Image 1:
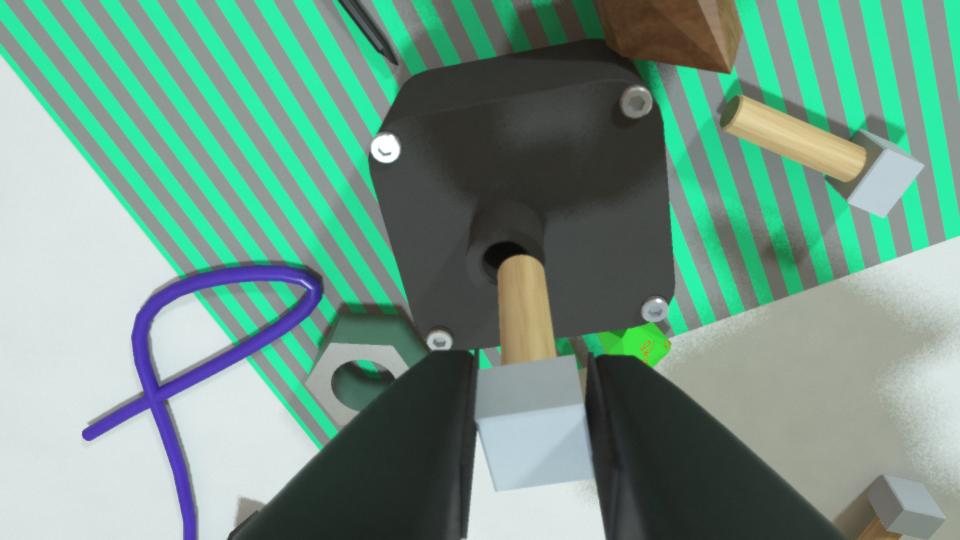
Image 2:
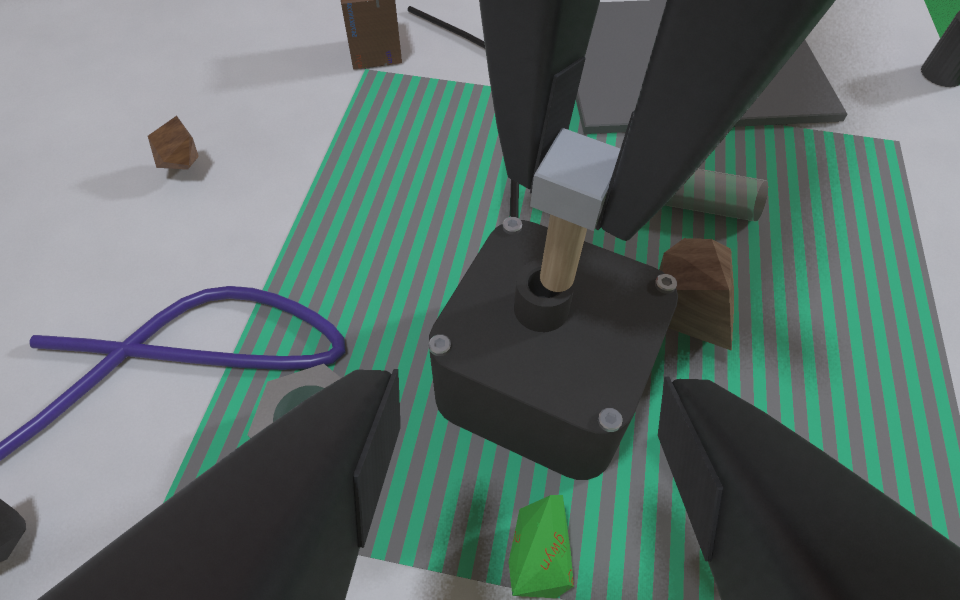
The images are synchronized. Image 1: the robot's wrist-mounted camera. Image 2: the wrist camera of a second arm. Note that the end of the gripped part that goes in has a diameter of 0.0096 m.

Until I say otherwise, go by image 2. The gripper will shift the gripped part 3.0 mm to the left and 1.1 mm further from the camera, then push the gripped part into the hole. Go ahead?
Not yet. Swing the gripped part's back end 4° further from the camera, pivoting on its tip. Then make that move, and guide it straight in.

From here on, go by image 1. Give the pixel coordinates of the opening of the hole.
(505, 264)

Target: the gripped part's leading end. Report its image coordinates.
(520, 273)

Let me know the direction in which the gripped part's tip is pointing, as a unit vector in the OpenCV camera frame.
[0.00, -0.54, 0.84]

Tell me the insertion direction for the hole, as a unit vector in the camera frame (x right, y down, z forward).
[0.04, -0.50, 0.86]

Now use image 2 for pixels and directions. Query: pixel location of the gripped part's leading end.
(556, 278)

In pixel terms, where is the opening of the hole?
(545, 282)

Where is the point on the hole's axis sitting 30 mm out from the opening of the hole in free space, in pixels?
(555, 213)

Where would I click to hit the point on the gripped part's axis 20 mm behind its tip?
(565, 237)

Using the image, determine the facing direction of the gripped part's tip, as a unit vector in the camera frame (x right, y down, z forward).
[-0.01, 0.50, 0.87]

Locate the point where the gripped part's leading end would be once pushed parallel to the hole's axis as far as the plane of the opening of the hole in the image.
(555, 287)

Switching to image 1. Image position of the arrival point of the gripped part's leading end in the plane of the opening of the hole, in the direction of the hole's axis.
(520, 263)

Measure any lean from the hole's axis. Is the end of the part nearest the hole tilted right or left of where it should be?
left

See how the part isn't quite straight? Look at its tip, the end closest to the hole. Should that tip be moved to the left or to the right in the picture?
Right

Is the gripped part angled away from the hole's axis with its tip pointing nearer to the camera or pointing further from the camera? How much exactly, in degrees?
3° nearer
